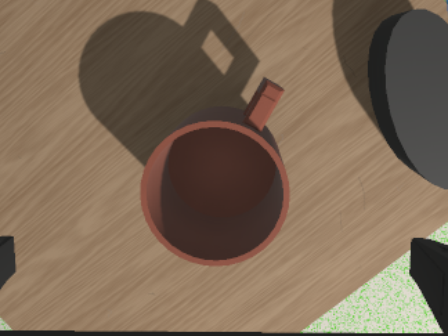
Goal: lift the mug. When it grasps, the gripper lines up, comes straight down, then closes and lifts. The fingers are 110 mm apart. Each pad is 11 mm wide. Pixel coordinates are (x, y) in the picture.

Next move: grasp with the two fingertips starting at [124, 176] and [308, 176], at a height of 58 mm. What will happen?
It's held firmly, and lifts cleanly.
